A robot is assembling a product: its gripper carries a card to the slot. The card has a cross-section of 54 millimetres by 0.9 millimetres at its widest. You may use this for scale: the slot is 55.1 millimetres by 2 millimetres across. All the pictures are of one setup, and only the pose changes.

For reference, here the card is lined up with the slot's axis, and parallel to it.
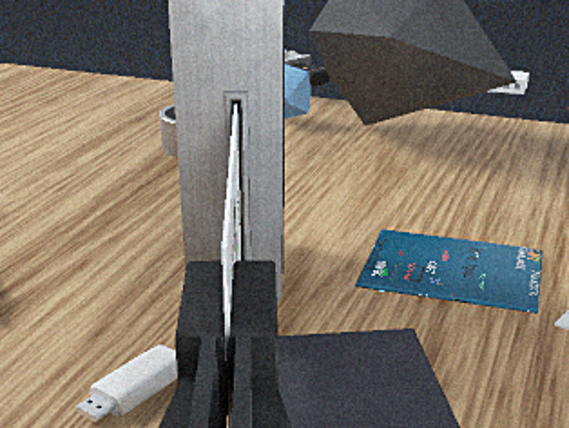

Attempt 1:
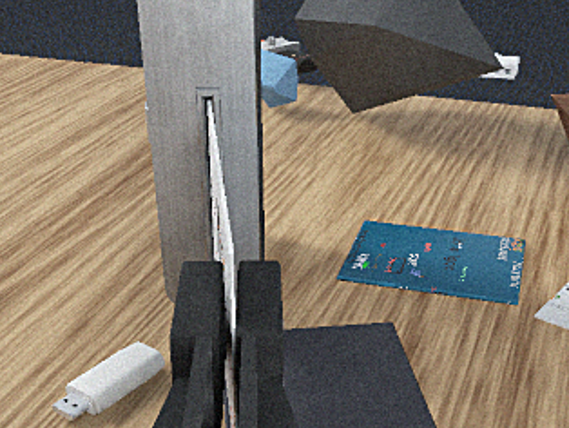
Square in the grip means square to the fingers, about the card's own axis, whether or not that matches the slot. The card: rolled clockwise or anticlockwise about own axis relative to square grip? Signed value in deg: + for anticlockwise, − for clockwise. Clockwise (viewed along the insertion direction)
0
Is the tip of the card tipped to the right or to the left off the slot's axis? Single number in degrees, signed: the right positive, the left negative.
-6
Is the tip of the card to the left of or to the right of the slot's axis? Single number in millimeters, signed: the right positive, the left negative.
0.0
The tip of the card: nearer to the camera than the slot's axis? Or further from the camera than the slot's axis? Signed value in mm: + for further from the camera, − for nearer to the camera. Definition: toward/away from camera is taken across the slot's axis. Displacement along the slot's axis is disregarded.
-0.3
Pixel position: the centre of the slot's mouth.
(213, 193)
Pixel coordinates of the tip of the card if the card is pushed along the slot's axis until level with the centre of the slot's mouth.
(213, 193)

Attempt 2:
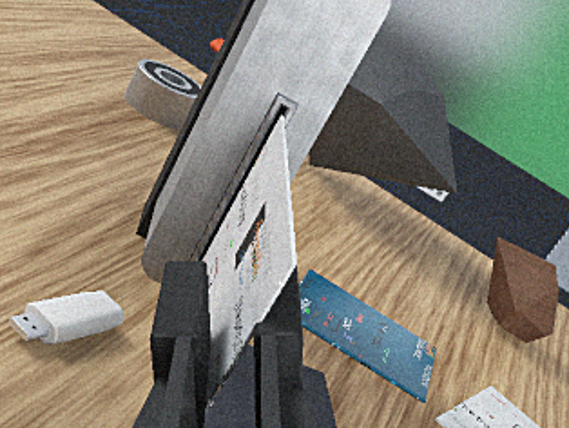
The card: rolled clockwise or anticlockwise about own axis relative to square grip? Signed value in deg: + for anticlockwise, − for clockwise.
-28
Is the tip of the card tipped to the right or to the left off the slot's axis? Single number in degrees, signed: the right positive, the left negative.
0
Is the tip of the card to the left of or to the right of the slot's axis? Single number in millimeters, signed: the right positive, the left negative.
-0.4
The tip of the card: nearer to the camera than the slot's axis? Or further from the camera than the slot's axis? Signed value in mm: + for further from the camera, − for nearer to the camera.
0.3
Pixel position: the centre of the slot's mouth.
(239, 191)
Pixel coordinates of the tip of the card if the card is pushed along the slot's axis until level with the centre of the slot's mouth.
(237, 191)

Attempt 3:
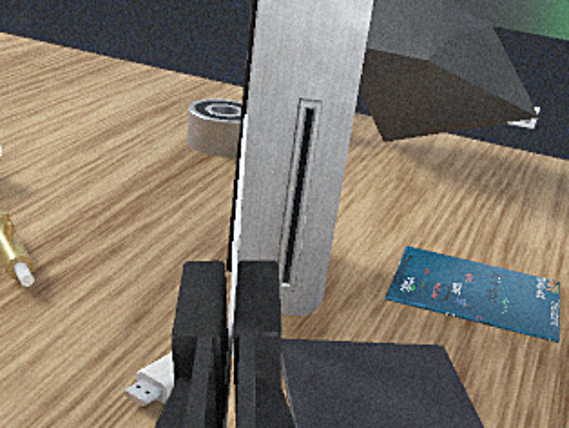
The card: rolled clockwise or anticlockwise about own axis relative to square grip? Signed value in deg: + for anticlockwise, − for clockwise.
-5
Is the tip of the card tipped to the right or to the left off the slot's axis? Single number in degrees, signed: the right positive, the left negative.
0
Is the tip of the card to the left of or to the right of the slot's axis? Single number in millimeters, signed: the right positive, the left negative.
-16.4
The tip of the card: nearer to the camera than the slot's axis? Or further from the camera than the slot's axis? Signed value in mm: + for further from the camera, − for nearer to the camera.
-1.2
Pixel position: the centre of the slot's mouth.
(297, 202)
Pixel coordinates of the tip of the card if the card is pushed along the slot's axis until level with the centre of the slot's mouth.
(240, 200)

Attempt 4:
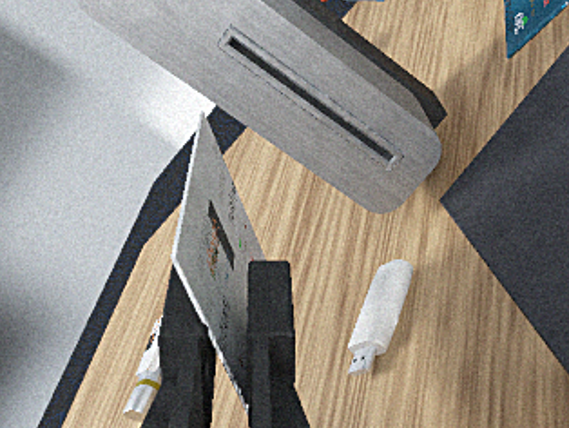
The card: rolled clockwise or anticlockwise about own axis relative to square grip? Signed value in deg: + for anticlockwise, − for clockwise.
20
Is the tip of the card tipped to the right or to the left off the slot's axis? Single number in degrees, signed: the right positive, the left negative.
0
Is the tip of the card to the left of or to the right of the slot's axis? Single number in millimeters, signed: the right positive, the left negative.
-22.1
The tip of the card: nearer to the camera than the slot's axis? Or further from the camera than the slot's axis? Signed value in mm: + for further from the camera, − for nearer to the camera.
25.3
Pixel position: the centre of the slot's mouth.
(314, 102)
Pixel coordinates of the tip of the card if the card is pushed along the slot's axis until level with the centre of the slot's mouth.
(238, 194)

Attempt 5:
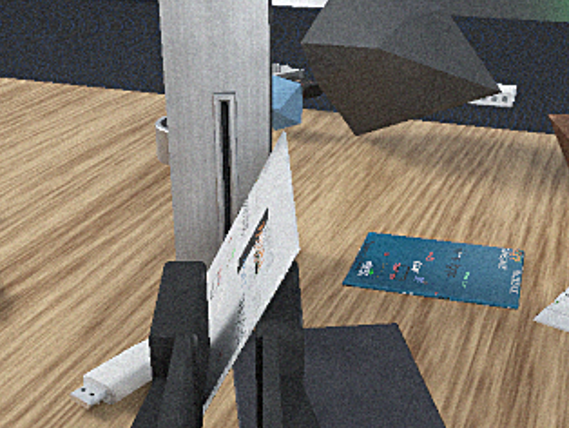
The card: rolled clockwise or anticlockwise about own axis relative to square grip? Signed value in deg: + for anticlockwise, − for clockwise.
-28
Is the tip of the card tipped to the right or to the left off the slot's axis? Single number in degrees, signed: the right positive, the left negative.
0
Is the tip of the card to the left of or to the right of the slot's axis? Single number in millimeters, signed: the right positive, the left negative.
4.1
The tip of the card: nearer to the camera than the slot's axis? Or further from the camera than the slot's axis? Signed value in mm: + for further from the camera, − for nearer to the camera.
1.6
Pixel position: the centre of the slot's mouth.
(227, 195)
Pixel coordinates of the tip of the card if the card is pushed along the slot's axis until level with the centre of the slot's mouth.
(240, 201)

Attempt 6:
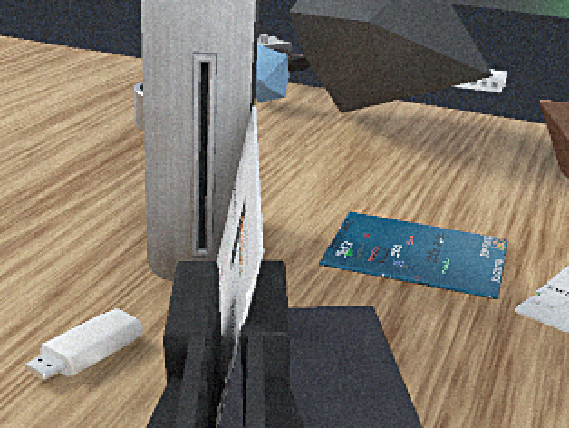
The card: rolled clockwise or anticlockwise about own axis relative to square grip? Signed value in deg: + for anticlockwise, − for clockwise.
-14
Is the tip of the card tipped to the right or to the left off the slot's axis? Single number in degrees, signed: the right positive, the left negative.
-1
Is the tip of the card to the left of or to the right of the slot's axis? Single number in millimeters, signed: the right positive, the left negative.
9.5
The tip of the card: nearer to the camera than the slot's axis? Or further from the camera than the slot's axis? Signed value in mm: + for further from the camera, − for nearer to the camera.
8.2
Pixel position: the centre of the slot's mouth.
(203, 162)
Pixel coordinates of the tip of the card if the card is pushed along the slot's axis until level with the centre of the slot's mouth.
(233, 193)

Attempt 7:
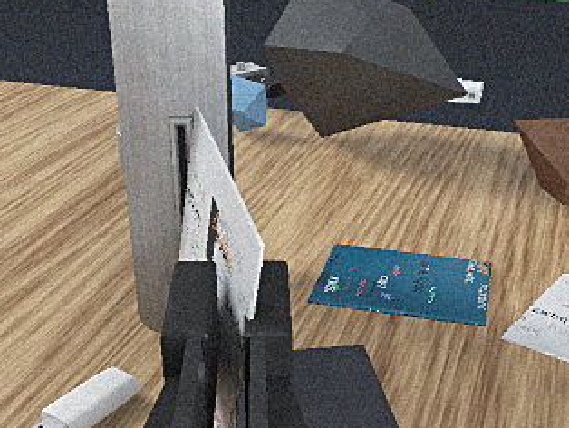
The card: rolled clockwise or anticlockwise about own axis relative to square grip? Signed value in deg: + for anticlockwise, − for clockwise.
-9
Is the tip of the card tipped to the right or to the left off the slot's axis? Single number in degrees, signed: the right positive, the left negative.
-9
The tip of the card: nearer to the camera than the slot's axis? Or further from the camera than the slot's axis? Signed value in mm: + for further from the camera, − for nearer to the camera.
-6.4
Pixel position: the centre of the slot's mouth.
(186, 220)
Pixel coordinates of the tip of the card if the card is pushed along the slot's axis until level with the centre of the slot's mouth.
(186, 199)
